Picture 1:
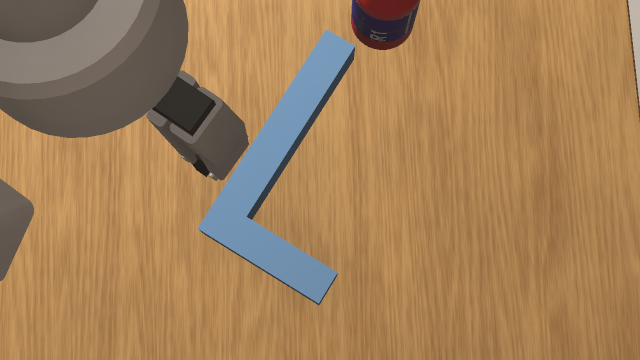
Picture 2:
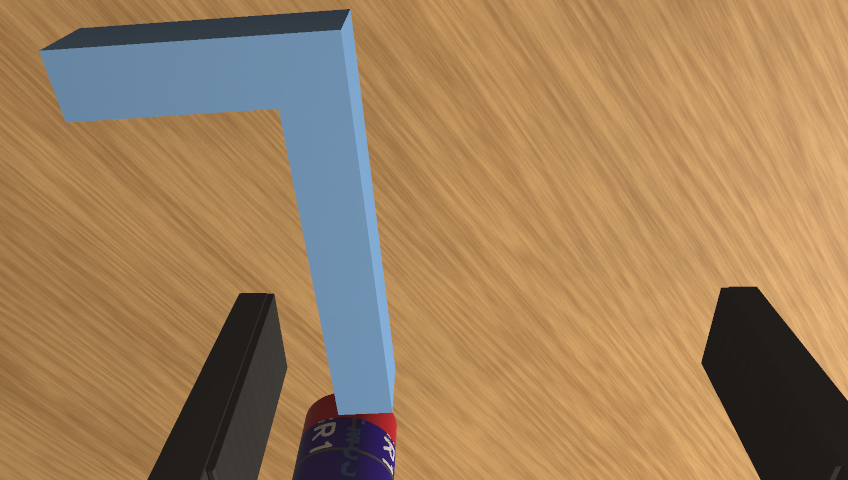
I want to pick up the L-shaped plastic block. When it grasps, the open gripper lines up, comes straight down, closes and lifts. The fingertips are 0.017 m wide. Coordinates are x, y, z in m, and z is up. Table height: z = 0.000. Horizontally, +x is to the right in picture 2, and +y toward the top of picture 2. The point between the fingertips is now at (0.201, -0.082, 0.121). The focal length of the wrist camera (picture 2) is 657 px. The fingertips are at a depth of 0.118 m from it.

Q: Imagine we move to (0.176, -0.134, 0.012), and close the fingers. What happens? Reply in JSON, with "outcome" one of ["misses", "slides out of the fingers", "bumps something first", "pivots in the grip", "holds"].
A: {"outcome": "holds"}

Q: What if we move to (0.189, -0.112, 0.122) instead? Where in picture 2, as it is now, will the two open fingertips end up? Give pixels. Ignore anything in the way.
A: (238, 448) and (617, 444)

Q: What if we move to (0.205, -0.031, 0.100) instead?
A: (293, 17) and (755, 7)

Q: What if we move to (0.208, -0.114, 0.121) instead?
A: (334, 452) and (709, 449)

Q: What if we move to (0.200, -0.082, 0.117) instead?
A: (279, 316) and (695, 311)
